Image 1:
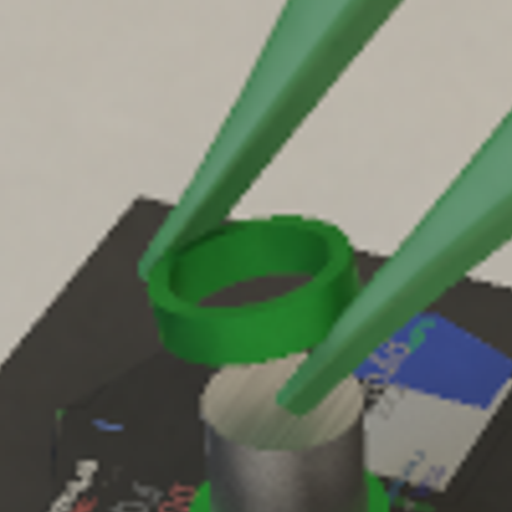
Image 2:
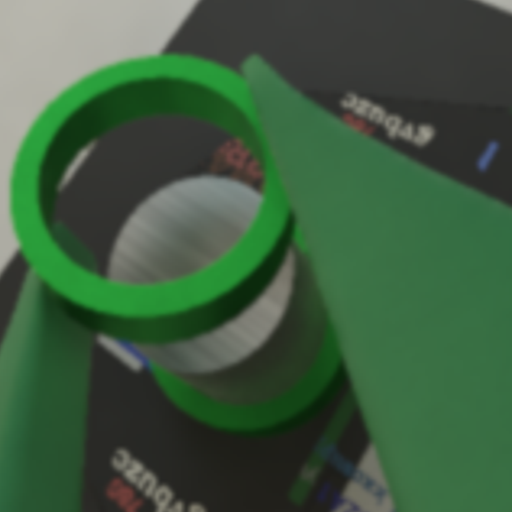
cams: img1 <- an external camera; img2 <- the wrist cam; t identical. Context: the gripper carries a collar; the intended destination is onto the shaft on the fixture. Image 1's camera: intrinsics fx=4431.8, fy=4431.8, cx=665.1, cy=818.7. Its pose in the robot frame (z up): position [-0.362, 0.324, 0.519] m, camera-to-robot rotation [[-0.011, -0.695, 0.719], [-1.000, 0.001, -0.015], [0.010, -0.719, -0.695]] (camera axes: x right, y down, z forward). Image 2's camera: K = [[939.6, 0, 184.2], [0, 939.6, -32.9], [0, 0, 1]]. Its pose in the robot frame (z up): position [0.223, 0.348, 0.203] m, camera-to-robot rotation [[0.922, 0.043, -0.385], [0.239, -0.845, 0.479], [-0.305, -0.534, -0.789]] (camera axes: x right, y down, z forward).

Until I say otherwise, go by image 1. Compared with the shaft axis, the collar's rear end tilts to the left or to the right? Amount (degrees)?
9° left
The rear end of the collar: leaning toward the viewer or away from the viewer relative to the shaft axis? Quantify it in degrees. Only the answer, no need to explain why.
10° away
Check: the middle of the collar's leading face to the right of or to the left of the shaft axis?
left
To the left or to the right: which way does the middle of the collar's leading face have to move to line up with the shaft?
right
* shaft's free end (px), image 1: (282, 400)
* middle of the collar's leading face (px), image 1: (261, 314)
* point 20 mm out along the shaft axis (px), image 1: (276, 297)
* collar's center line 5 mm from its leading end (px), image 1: (254, 285)
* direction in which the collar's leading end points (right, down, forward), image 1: [0.16, 0.81, 0.57]
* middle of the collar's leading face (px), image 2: (160, 207)
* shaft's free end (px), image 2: (198, 269)
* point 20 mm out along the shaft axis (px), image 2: (146, 219)
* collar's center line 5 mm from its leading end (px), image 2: (154, 187)
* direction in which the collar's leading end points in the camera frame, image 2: [0.11, 0.65, 0.75]
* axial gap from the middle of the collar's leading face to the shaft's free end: 16.8 mm
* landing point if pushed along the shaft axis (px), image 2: (202, 250)
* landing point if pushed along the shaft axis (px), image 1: (266, 400)
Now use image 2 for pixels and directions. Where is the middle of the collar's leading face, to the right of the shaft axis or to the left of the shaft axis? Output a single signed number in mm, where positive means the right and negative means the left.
0.6
